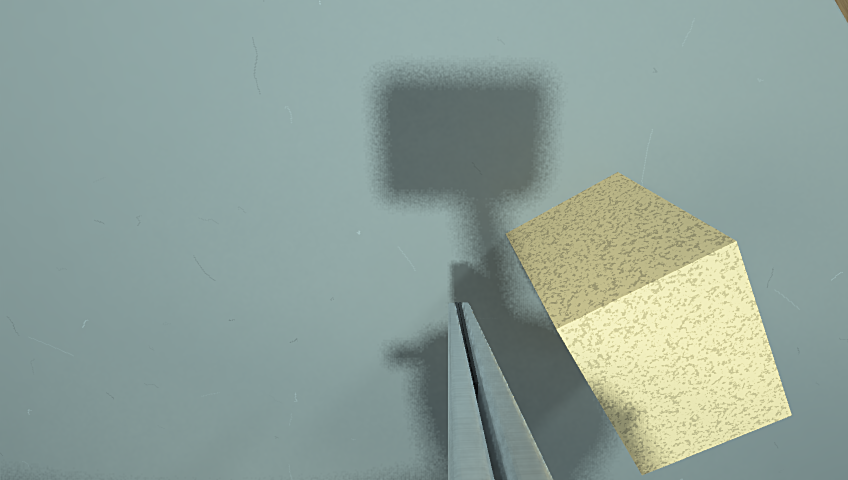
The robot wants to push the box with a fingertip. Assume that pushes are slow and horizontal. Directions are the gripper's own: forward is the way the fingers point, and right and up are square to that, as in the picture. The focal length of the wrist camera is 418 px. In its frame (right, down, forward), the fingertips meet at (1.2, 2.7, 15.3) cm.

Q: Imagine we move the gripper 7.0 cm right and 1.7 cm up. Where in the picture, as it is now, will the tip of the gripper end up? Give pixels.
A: (656, 264)

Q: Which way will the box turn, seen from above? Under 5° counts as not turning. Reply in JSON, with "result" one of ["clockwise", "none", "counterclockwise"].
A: {"result": "clockwise"}

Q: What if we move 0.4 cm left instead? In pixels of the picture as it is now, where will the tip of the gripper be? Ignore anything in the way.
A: (447, 312)

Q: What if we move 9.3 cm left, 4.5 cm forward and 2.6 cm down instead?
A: (255, 311)

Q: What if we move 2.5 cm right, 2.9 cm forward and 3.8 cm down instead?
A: (503, 343)

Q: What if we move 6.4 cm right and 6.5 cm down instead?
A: (603, 431)
